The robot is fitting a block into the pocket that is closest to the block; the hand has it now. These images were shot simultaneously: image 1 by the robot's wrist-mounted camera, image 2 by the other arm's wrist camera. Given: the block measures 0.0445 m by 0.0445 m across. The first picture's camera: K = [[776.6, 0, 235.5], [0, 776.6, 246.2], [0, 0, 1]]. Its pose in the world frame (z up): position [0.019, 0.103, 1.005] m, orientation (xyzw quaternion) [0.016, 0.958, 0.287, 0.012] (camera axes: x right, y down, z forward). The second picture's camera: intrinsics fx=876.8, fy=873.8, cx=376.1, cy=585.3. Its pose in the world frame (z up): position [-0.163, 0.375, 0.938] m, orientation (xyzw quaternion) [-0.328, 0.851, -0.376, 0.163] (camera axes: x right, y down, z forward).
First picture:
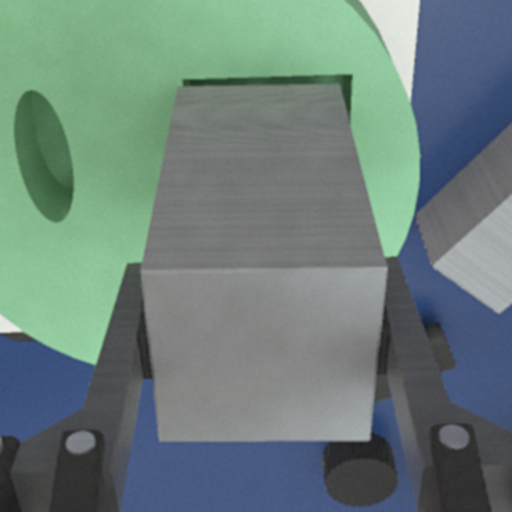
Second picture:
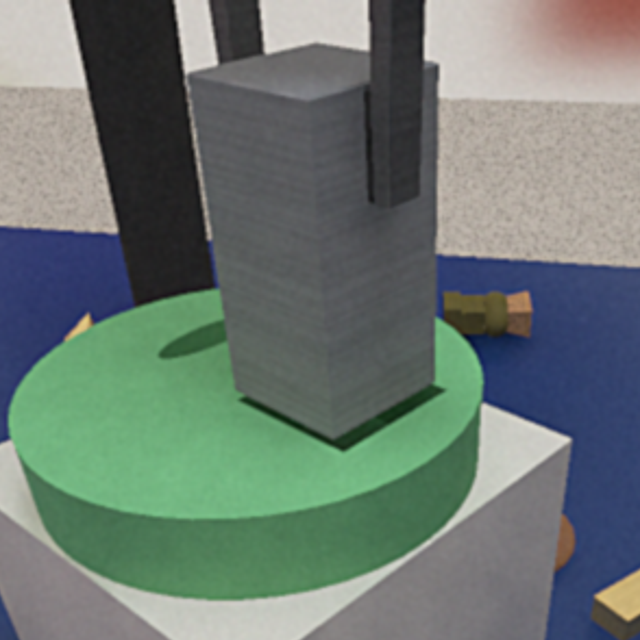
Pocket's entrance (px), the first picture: [268, 153]
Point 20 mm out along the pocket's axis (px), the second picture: [338, 335]
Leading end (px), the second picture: [335, 387]
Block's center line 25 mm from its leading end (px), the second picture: [329, 311]
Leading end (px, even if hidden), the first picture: [258, 157]
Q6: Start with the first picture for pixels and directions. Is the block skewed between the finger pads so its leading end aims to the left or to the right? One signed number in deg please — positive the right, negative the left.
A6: 0
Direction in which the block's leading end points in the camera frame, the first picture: [0.01, -0.55, 0.83]
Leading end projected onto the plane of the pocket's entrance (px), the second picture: [335, 392]
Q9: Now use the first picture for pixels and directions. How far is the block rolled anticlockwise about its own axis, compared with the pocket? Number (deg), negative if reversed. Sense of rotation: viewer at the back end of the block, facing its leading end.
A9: -1
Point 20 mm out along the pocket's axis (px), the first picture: [270, 186]
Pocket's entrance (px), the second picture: [342, 395]
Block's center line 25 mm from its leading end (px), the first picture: [259, 200]
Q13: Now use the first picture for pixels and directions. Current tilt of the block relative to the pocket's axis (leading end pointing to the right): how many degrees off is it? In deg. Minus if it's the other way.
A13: 0
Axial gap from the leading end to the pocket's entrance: 1.8 mm
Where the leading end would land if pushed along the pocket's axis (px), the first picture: [258, 154]
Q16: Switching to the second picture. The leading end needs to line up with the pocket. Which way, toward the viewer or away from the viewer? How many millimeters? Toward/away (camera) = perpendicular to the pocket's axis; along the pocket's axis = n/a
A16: 1.9 mm toward
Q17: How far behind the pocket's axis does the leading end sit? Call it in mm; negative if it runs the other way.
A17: +1.9
